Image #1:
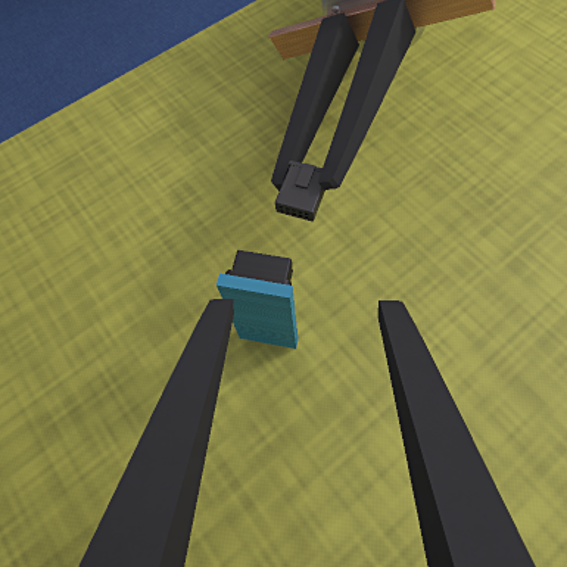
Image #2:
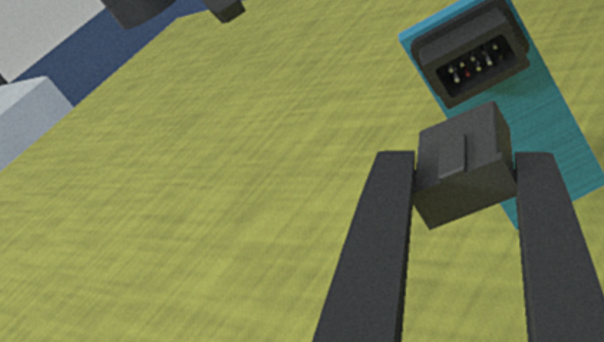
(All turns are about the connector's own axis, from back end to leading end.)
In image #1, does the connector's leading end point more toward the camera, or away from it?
toward

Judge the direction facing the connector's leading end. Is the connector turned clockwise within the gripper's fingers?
yes

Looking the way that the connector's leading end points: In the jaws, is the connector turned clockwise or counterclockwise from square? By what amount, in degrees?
26.5 deg counterclockwise
